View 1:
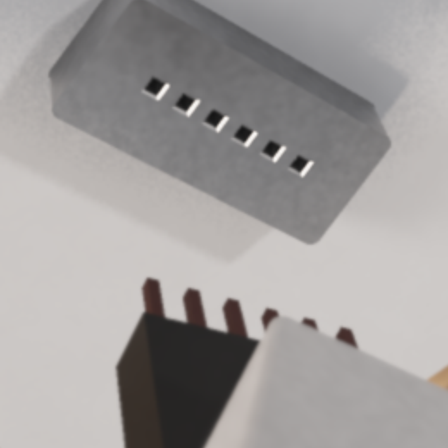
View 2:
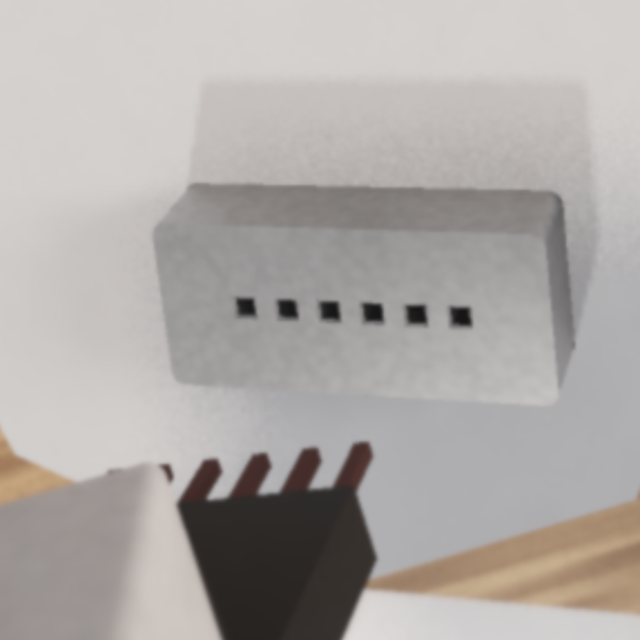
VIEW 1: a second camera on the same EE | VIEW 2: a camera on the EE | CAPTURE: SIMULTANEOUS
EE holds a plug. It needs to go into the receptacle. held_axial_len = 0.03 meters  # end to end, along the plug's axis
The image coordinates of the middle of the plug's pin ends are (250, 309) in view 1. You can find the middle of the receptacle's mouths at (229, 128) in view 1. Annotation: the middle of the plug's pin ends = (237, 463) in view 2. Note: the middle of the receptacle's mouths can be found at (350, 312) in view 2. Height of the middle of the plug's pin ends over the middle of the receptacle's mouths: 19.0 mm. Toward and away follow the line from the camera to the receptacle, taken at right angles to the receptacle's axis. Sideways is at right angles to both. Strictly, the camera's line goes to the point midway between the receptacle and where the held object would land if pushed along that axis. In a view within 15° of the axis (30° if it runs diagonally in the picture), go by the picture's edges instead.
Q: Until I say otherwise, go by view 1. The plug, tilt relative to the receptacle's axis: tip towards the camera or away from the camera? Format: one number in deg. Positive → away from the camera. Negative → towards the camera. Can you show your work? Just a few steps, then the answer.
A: Tip at (250, 309)
10 mm back along its center line: (279, 419)
If it were straight, that would be at (279, 419)
The difference has a component of 0.0 px away from the camera
At about 14.91 px/mm, that's 0.0 / 14.91 = 0.0 mm
Its tail end leans asin(0.0 / 10) = 0° that way
=> 0
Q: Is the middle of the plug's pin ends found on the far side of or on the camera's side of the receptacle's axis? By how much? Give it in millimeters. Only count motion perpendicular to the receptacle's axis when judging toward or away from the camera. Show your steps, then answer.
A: View 1: tip at (250, 309), receptacle at (229, 128)
View 2: tip at (237, 463), receptacle at (350, 312)
Let g be the gap along the axis, d the offset away from view 1's camera, and s the offset to the right in view 1
s ≈ -1.8 mm
In view 1 it looks 10.6 mm out along the axis: 0.49 g + 0.87 d + 0.02 s = 10.6
In view 2 it looks 8.5 mm out along the axis: 0.54 g - 0.13 d + 0.83 s = 8.5
Solving: g = 18.9 mm, d = 1.6 mm
=> 1.6 mm to the far side
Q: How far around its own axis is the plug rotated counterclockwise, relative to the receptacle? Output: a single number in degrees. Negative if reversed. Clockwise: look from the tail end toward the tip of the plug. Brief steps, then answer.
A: Across its tip, its midline runs from (144, 282) to (348, 334)
Matched to the receptacle, that would run from (155, 264) to (338, 350)
So it's rolled about 11° counterclockwise
=> 11
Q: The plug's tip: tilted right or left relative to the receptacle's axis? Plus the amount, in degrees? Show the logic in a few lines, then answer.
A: Tip at (250, 309)
10 mm back along its center line: (279, 419)
If it were straight, that would be at (279, 419)
The difference has a component of 0.0 px left
At about 19.45 px/mm, that's 0.0 / 19.45 = 0.0 mm
Its tail end leans asin(0.0 / 10) = 0° that way
=> 0 deg
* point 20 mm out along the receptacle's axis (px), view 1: (277, 288)
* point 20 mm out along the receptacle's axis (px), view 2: (234, 519)
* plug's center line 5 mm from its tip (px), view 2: (200, 526)
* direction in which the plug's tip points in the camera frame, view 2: [0.29, -0.26, 0.92]
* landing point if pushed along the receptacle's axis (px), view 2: (347, 275)
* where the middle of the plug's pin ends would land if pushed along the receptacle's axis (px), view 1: (209, 152)
